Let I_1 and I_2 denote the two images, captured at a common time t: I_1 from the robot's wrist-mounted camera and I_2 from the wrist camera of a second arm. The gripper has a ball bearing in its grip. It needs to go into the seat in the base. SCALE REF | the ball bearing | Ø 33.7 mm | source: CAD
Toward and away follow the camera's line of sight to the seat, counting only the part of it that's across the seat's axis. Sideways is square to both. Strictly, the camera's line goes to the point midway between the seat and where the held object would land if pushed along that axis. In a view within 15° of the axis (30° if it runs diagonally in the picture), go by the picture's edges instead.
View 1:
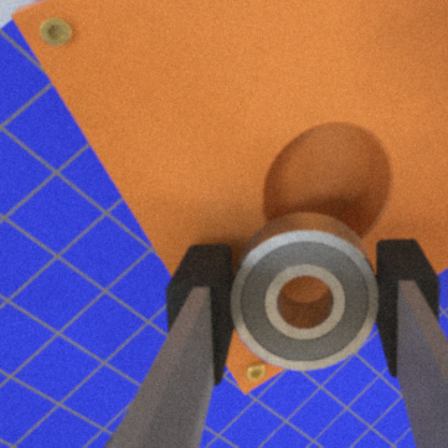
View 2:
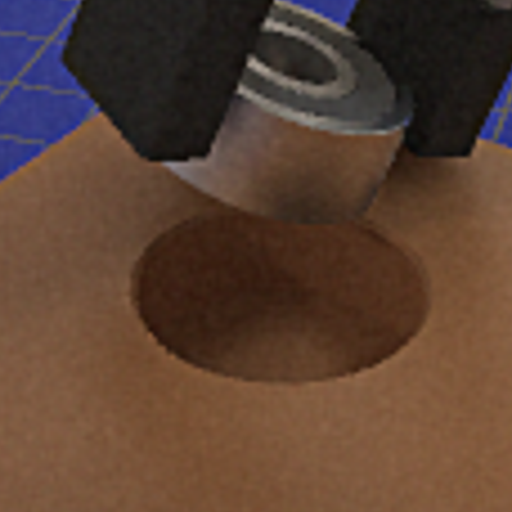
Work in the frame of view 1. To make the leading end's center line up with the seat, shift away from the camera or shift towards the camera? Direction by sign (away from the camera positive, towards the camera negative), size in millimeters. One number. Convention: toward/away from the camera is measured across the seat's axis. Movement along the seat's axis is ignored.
-11
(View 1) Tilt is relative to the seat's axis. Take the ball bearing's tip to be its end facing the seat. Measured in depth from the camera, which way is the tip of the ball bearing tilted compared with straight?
Away from the camera
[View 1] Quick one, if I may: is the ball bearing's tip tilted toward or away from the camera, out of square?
Away
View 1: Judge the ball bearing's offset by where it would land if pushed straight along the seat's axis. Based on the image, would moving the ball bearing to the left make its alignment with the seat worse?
Yes
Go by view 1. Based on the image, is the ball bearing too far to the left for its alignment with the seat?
Yes
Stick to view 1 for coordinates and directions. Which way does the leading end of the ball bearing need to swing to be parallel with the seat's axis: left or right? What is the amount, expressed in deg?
11° left
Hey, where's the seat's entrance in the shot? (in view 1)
(330, 190)
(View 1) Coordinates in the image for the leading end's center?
(304, 278)
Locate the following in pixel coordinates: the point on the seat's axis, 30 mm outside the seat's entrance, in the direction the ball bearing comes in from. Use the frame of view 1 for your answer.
(386, 245)
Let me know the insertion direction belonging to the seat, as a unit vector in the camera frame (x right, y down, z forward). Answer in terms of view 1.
[-0.40, -0.30, 0.87]
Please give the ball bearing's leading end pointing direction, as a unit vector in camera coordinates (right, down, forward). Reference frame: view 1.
[-0.07, -0.17, 0.98]
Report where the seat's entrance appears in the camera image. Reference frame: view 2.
(280, 285)
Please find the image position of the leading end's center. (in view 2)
(251, 145)
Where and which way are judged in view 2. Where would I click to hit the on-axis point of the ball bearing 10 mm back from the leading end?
(280, 79)
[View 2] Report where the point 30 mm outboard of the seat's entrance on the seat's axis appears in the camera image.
(281, 66)
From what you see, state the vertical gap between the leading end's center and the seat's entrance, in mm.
6
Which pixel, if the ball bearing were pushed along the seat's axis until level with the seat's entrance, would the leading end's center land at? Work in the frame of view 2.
(251, 186)
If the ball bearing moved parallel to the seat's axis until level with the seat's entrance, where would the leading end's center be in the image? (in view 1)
(296, 265)
